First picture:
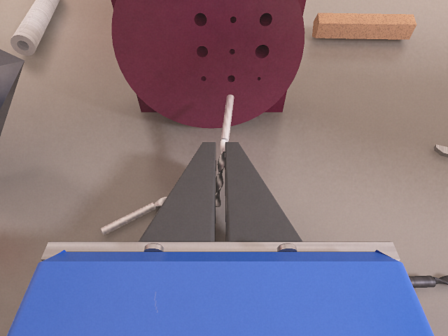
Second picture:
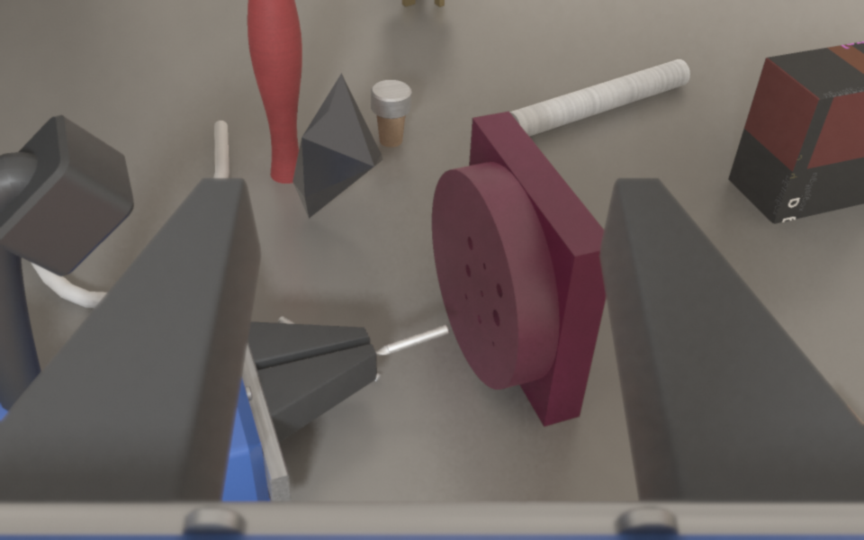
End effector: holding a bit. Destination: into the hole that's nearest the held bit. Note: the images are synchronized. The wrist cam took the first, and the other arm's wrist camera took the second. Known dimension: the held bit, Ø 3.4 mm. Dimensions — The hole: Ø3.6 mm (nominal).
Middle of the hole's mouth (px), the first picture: (231, 78)
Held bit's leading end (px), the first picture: (230, 96)
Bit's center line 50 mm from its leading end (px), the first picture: (216, 201)
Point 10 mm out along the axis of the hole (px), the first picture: (231, 90)
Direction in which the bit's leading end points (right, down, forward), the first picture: [0.12, -0.90, 0.41]
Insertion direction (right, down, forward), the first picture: [0.00, -0.76, 0.64]
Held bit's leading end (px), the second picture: (448, 328)
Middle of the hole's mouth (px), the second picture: (479, 319)
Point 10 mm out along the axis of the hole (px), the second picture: (454, 325)
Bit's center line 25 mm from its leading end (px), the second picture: (383, 350)
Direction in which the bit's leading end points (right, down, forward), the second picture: [0.95, -0.32, 0.01]
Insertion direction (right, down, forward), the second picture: [0.94, -0.21, 0.28]
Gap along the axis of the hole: 12.1 mm
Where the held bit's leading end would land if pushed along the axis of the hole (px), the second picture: (478, 321)
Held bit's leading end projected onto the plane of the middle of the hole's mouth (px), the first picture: (229, 81)

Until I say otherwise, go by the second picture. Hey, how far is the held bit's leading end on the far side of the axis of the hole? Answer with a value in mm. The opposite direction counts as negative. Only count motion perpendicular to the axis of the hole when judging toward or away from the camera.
1.5

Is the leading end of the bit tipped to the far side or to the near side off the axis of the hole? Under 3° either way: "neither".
Near side

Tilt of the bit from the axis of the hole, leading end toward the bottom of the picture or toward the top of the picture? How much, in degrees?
Up, 5°

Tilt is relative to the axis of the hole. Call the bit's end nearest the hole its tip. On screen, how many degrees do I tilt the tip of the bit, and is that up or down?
5°, down

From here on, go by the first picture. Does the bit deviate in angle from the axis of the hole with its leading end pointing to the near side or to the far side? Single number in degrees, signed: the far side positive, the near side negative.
-15
